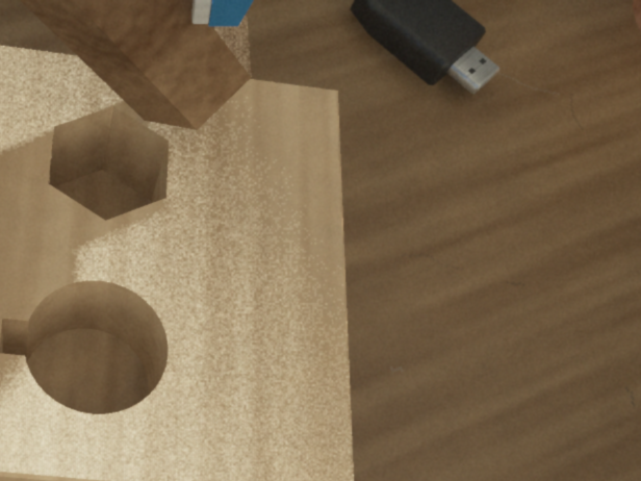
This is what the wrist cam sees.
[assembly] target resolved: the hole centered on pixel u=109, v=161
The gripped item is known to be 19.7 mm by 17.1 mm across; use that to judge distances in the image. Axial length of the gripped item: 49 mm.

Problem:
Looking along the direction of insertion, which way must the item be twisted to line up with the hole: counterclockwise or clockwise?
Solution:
clockwise
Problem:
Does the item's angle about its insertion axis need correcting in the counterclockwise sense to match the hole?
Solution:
No.
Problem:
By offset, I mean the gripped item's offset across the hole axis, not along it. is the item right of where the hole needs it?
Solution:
yes
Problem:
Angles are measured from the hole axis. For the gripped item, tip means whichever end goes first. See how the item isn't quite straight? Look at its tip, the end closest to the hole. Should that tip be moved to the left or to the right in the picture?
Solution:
Left
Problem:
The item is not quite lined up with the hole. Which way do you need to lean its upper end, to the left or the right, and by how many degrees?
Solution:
To the right, 38°
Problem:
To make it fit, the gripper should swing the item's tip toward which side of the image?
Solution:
Left
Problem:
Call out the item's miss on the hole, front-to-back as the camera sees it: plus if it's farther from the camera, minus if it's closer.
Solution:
+11.8 mm
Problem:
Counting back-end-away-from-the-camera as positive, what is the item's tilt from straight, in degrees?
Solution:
-14 degrees
